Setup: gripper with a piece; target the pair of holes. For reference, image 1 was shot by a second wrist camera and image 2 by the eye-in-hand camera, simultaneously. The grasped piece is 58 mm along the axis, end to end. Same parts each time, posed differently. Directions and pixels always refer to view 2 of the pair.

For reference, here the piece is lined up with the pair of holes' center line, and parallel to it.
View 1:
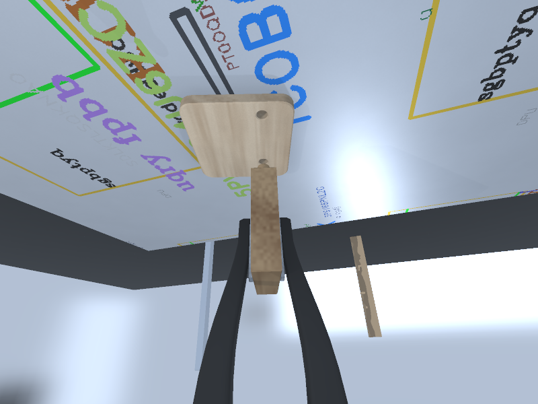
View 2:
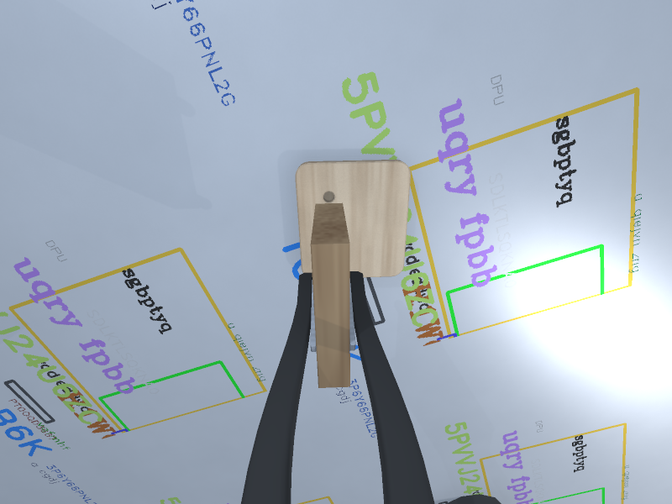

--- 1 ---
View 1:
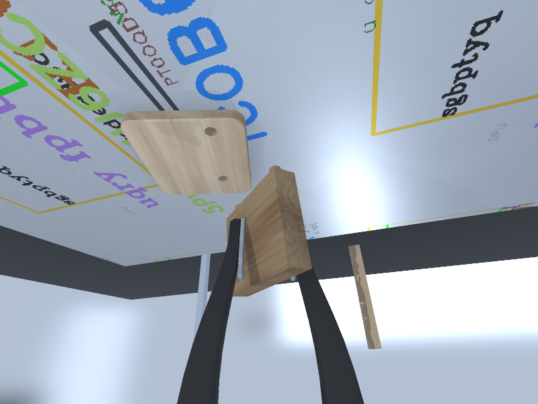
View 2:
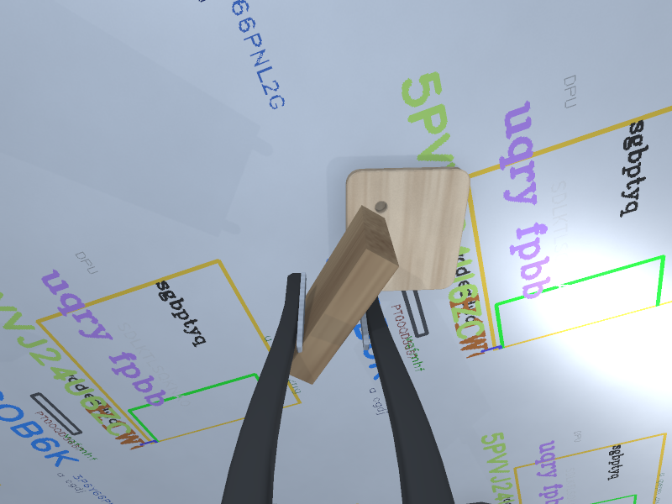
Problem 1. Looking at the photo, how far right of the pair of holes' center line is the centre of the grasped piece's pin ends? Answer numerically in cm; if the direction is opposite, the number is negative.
-2.27

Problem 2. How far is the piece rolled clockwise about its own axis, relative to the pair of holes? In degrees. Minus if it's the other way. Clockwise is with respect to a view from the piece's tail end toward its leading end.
30

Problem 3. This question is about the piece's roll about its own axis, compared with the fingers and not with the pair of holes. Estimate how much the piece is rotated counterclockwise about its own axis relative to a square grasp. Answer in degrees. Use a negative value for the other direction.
-30

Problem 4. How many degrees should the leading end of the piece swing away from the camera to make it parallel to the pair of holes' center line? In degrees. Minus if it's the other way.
-2

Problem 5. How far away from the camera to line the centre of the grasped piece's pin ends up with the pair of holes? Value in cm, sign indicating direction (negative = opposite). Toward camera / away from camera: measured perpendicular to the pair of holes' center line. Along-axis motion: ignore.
0.88

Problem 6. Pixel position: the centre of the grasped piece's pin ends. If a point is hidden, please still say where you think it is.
(341, 257)

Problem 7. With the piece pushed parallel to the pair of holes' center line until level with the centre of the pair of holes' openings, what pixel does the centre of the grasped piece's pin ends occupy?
(339, 240)

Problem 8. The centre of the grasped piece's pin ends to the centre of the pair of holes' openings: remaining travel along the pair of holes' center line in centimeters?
2.21 cm
